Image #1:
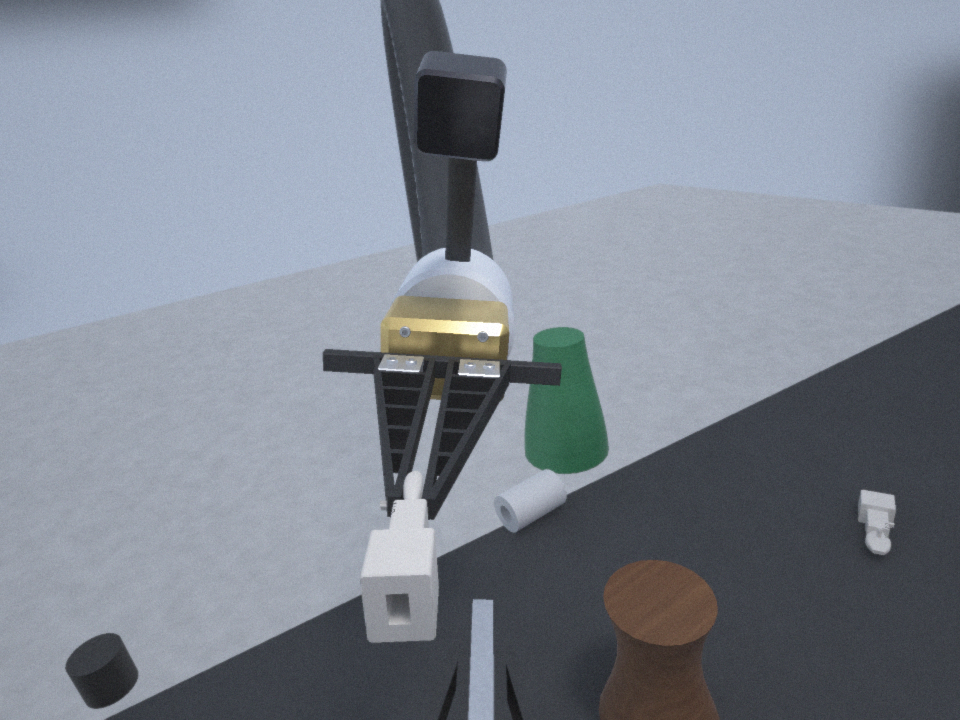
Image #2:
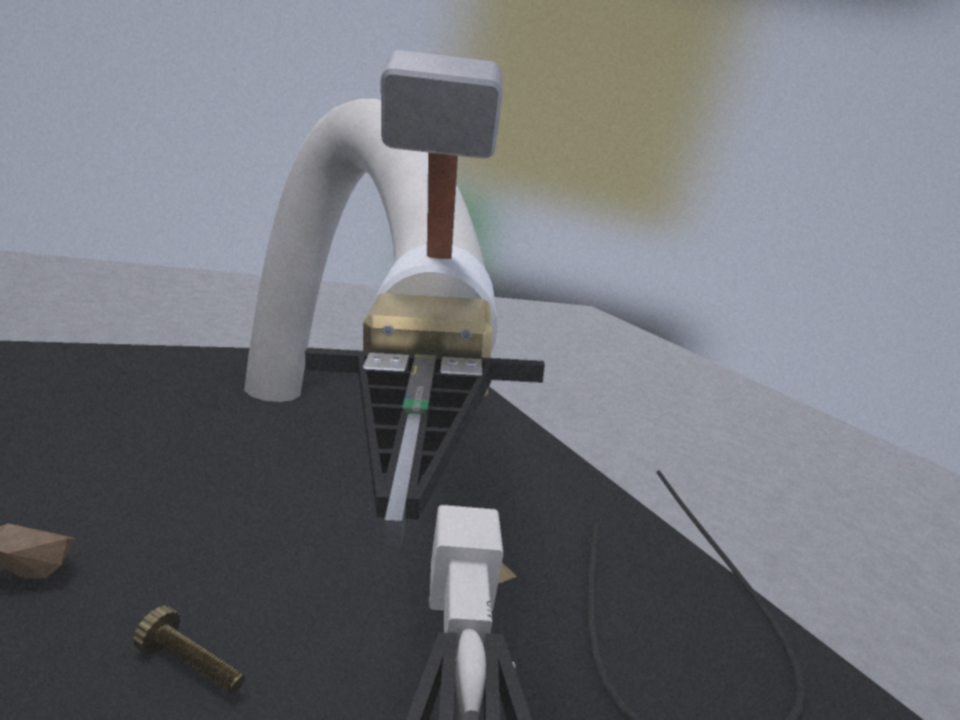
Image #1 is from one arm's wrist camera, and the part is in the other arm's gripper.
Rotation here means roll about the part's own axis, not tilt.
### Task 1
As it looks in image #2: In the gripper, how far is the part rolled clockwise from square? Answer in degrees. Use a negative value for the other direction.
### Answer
5
